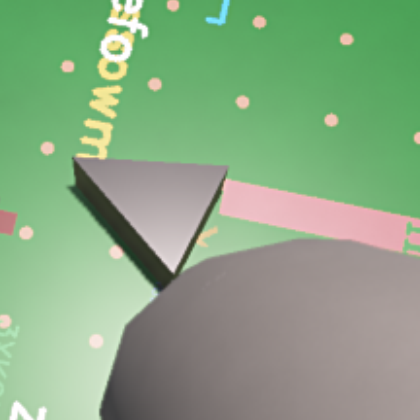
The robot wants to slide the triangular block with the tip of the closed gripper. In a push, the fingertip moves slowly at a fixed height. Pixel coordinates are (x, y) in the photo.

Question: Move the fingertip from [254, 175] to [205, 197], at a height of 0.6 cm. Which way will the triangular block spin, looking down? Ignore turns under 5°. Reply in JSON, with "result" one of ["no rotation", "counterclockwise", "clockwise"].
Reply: {"result": "no rotation"}

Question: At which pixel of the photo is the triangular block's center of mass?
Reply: [156, 211]
